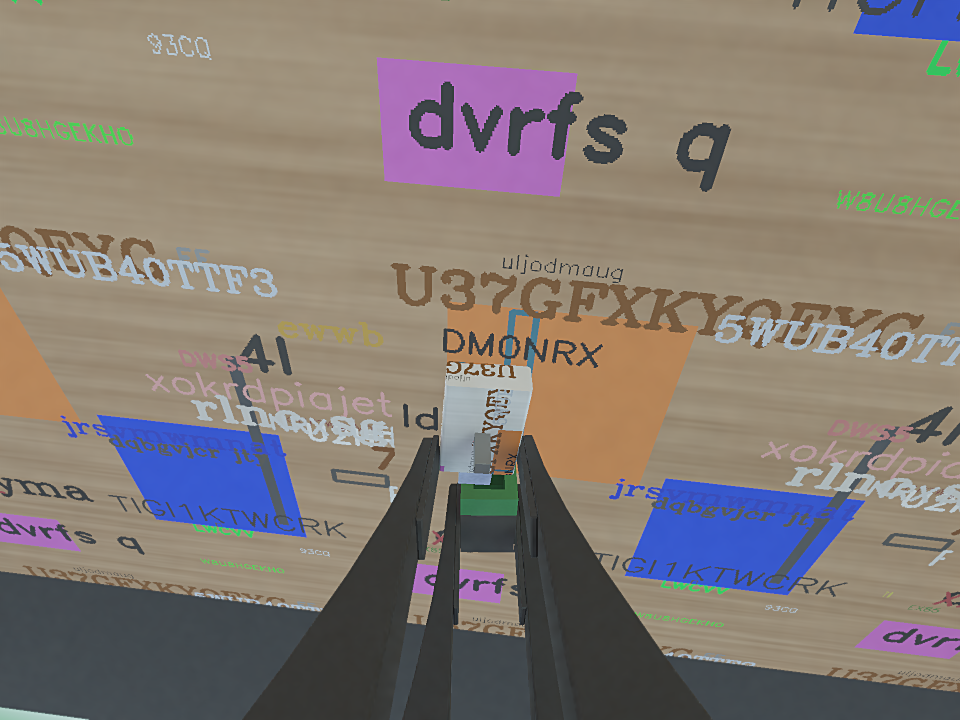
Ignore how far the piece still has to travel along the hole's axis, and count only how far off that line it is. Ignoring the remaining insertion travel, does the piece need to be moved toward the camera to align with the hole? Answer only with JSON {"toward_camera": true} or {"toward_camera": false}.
{"toward_camera": false}

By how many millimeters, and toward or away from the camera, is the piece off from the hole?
8.7 mm toward the camera.

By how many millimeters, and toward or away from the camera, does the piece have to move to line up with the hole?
8.7 mm away from the camera.

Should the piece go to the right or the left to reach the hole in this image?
The right

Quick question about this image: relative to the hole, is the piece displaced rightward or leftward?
It's displaced leftward.

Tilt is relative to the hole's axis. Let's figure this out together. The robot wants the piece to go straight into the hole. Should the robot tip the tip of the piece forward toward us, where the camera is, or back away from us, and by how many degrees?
Forward toward us, 3 degrees.

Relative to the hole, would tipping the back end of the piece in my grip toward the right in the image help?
No

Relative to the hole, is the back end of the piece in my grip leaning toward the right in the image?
Yes
